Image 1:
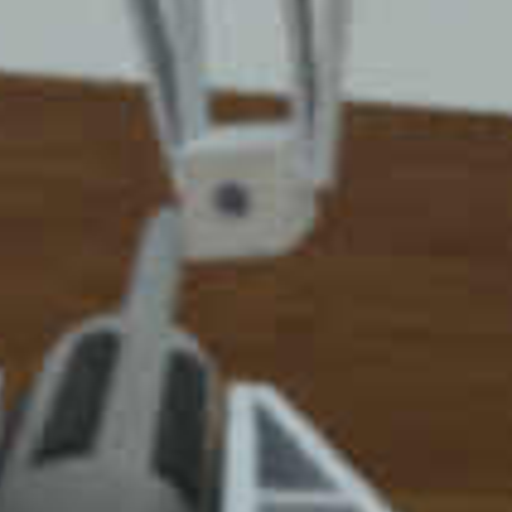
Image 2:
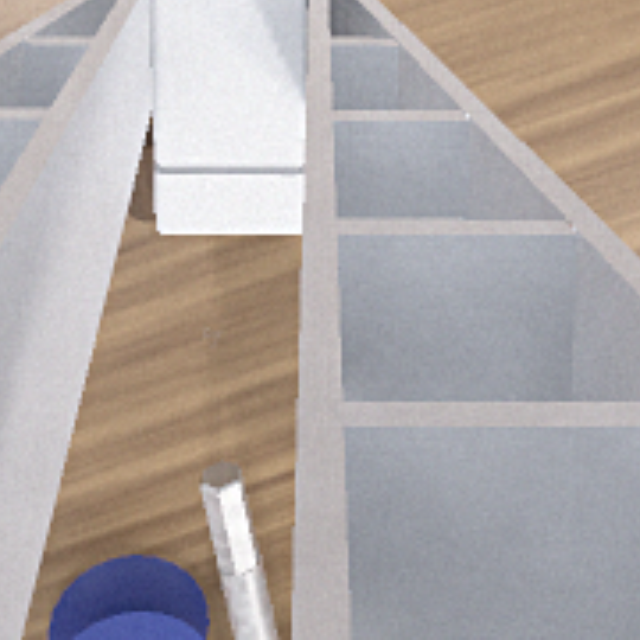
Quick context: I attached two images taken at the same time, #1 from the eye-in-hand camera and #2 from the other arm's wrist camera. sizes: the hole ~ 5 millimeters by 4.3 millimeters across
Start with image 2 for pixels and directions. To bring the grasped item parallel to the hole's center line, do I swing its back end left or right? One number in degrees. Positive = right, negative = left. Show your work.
Leading end at (220, 474)
10 mm back along its center line: (238, 558)
If it were straight, that would be at (221, 563)
The difference has a component of 17.6 px right
At about 10.64 px/mm, that's 17.6 / 10.64 = 1.7 mm
Its back end leans asin(1.7 / 10) = 10° that way, so its leading end points left
Answer: -10

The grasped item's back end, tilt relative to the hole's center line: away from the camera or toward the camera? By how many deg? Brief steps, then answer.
Leading end at (220, 474)
10 mm back along its center line: (238, 558)
If it were straight, that would be at (221, 563)
The difference has a component of 2.6 px away from the camera
At about 8.07 px/mm, that's 2.6 / 8.07 = 0.3 mm
Its back end leans asin(0.3 / 10) = 2° that way, so its leading end points toward the camera
Answer: away, 2 degrees

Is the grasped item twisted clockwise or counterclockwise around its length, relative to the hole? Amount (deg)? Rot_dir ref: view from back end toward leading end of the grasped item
Unclear from this view: probably between 10 degrees clockwise and 23 degrees counterclockwise. I'd look again from closer, or from another side.
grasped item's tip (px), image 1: (167, 224)
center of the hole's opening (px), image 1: (231, 202)
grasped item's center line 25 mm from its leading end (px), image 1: (156, 275)
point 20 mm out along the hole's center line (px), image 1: (198, 229)
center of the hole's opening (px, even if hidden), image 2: (235, 195)
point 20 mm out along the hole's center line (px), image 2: (236, 387)
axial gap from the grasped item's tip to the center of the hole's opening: 28.0 mm
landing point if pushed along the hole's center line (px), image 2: (217, 206)
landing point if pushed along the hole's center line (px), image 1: (217, 186)

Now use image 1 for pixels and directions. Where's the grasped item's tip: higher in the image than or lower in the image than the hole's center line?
higher
